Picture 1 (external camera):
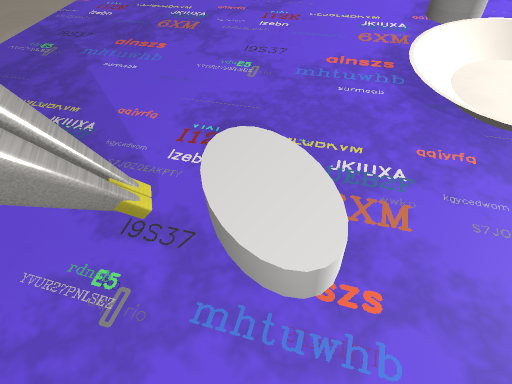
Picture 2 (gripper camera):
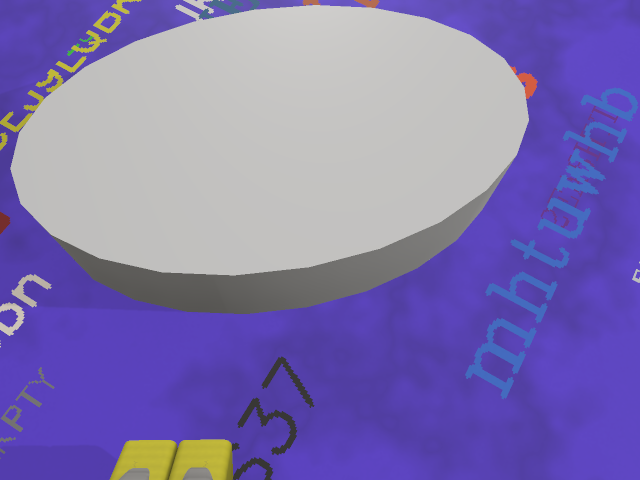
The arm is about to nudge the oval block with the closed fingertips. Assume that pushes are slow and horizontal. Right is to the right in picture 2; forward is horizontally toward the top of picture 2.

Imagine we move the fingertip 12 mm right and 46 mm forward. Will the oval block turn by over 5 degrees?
No

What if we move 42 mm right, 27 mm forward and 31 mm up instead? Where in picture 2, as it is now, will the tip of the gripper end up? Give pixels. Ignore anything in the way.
[438, 259]

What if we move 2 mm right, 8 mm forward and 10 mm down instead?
[201, 420]
